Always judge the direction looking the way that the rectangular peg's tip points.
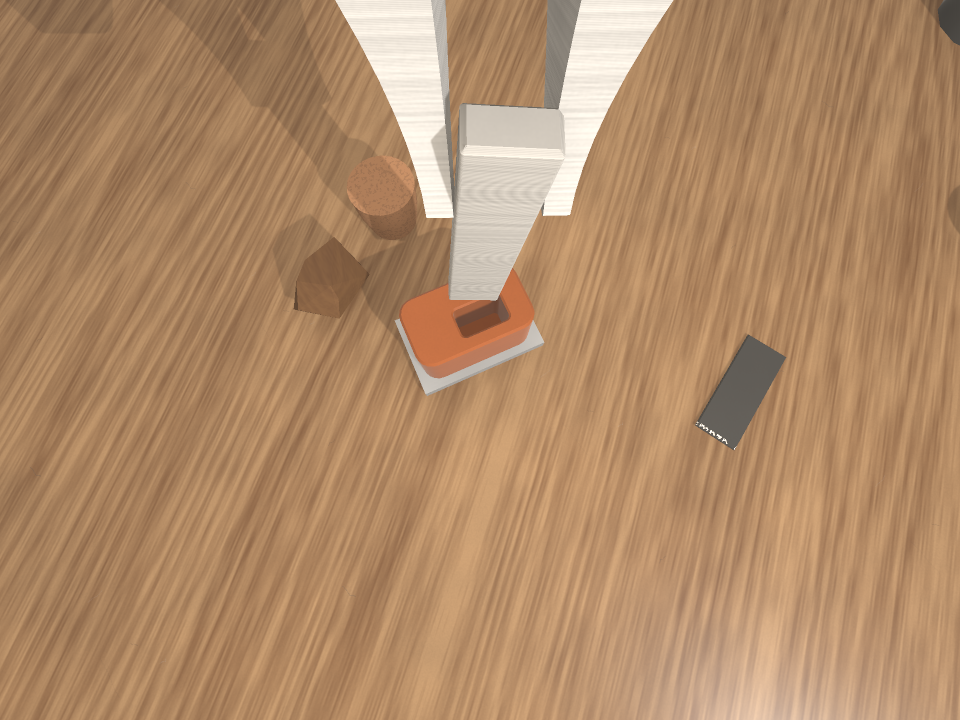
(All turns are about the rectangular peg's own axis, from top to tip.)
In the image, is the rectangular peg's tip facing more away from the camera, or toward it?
Away
